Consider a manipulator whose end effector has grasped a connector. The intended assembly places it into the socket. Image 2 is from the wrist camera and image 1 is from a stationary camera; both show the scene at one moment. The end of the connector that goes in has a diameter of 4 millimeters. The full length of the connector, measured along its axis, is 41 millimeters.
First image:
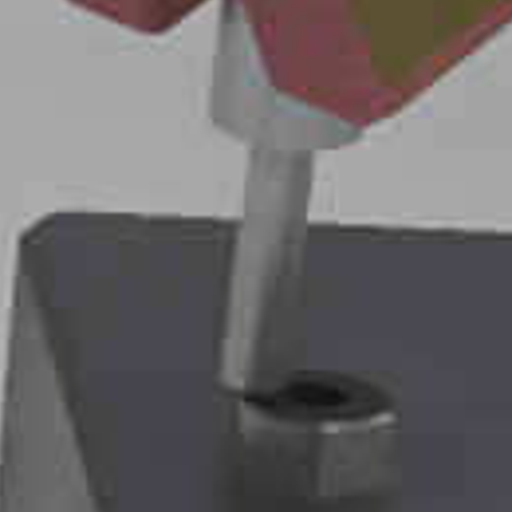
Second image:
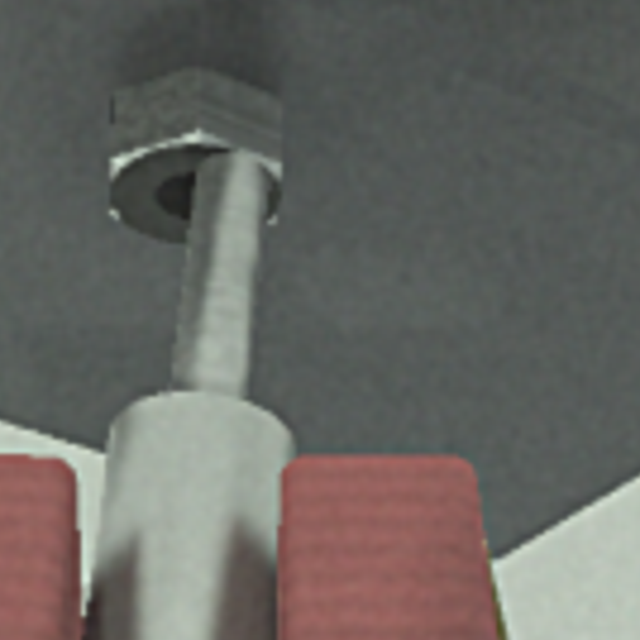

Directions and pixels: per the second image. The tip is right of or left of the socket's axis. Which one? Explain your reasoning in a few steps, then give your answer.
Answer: Tip at (234, 167), socket at (195, 195)
Gap along the axis ≈ 0.3 mm
Pushed straight in, it lands at (234, 163)
Its miss has a component of 38.9 px right
Scale that way ≈ 18.11 px/mm
Offset = 38.9 / 18.11 = 2.1 mm
Answer: Right

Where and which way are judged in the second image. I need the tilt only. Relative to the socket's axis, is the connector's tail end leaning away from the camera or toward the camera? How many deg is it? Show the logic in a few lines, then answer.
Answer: If it were straight, the connector would be seen about 54° from end-on
It's seen about 51° from end-on
Its tail end leans 54 - 51 = 3° toward the camera, so its tip points away from the camera
Answer: Toward, 3°

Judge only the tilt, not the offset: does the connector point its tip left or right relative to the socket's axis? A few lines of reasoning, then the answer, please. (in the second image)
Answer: Tip at (234, 167)
20 mm back along its center line: (198, 477)
If it were straight, that would be at (232, 489)
The difference has a component of 33.7 px left
At about 19.67 px/mm, that's 33.7 / 19.67 = 1.7 mm
Its tail end leans asin(1.7 / 20) = 5° that way, so its tip points right
Answer: Right

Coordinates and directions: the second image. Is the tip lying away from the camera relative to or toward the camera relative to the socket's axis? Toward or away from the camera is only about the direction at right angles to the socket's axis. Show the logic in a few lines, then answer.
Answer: The second image: tip at (234, 167), socket at (195, 195)
The first image: tip at (252, 387), socket at (312, 395)
Let g be the gap along the axis, d the offset away from the second image's camera, and s the offset to the right in the second image
s ≈ 2.1 mm
In the second image it looks -1.6 mm out along the axis: 0.82 g + 0.58 d - 0.01 s = -1.6
In the first image it looks -3.7 mm across the axis (right is positive): 0.74 d - 0.68 s = -3.7
Solving: g = 0.2 mm, d = -3.1 mm
Answer: Toward
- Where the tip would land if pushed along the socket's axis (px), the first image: (252, 392)
